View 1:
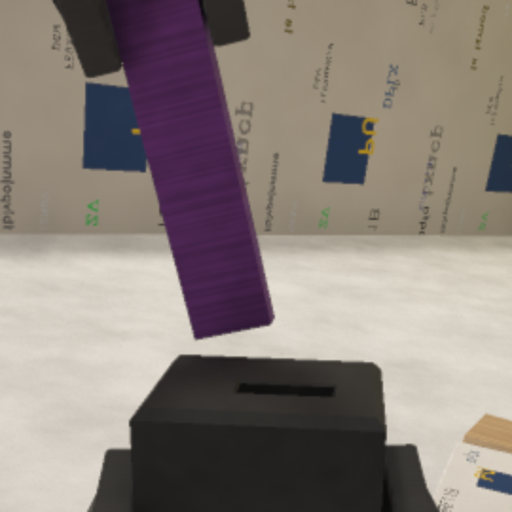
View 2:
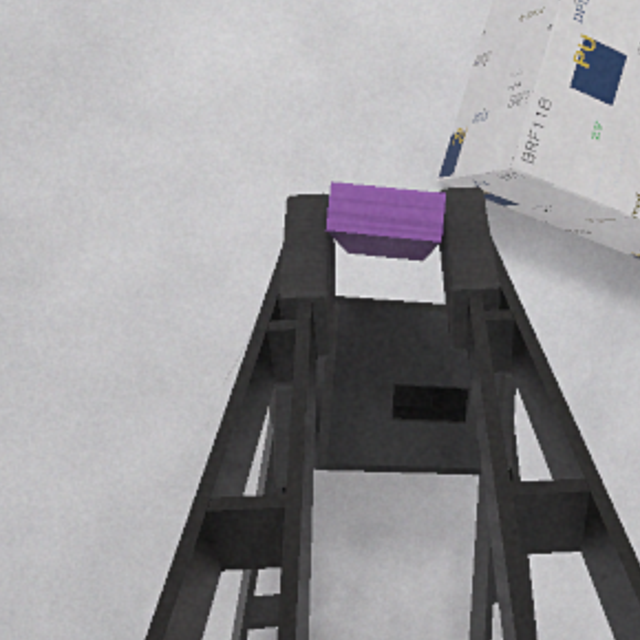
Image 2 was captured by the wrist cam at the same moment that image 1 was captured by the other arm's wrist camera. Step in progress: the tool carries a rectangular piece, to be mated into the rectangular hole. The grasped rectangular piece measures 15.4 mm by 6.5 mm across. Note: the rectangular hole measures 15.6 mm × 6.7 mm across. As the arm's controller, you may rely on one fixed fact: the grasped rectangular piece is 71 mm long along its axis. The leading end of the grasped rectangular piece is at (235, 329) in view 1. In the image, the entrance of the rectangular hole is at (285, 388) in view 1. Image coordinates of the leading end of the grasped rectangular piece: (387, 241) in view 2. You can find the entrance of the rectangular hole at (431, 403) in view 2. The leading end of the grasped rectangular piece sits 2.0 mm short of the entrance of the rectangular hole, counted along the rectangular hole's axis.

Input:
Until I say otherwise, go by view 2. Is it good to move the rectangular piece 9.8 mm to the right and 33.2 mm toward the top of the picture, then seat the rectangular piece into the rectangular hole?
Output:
Not yet. That move goes the wrong way. Swing the rectangular piece's tail end 14 degrees to the right, pivoting on its tip. Move the rectangular piece 9.8 mm to the right and 33.2 mm toward the bottom of the picture. Then slide it straight in.

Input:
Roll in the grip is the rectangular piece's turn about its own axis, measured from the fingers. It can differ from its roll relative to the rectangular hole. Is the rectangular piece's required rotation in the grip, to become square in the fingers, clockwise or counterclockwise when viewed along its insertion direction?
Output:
Counterclockwise

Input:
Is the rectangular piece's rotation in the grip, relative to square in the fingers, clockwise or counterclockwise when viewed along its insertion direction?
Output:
Clockwise

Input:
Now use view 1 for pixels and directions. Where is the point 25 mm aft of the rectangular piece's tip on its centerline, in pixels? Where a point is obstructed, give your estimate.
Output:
(203, 197)

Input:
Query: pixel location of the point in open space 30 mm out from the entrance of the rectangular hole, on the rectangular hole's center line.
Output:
(290, 193)

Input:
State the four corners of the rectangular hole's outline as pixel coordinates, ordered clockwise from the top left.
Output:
(240, 380), (333, 384), (332, 396), (235, 392)

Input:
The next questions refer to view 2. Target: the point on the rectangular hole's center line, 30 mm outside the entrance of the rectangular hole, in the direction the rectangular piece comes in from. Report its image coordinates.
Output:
(478, 423)

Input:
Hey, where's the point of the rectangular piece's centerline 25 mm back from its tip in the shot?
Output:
(387, 233)

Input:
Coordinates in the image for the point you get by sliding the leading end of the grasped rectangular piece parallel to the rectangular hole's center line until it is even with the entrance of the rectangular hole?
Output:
(385, 241)

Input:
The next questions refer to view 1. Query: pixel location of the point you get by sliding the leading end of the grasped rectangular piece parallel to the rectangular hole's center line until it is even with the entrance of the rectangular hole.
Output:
(235, 339)

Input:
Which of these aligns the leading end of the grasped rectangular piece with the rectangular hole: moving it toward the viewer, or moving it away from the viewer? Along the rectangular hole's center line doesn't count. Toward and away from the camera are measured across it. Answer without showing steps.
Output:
toward

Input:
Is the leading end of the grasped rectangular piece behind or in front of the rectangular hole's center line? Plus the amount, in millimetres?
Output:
behind, 33.4 mm
